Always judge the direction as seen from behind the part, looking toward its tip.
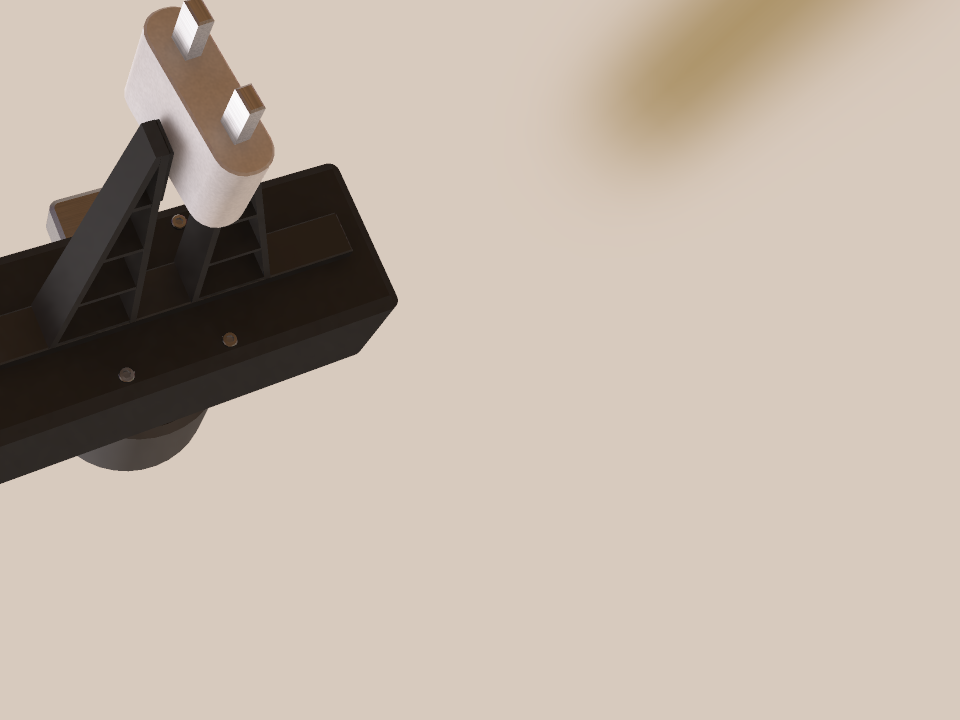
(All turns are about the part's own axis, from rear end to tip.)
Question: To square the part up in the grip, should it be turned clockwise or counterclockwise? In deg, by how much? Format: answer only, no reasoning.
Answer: 7° counterclockwise
